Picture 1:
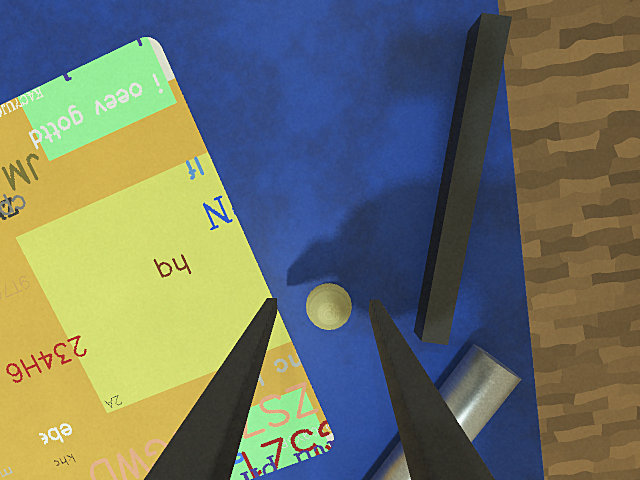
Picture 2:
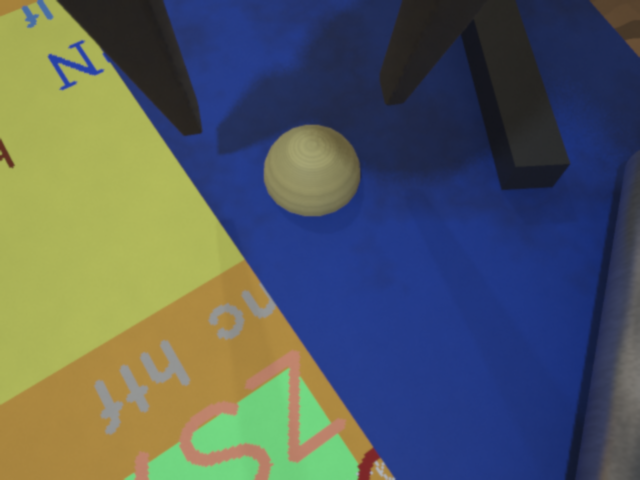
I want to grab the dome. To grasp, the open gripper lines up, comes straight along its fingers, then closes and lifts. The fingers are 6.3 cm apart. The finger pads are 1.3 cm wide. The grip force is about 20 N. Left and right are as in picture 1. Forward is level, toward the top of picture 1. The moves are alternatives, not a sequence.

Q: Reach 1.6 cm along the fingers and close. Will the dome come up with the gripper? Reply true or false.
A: false

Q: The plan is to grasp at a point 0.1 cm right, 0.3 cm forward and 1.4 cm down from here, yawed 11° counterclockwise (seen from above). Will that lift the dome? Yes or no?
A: No
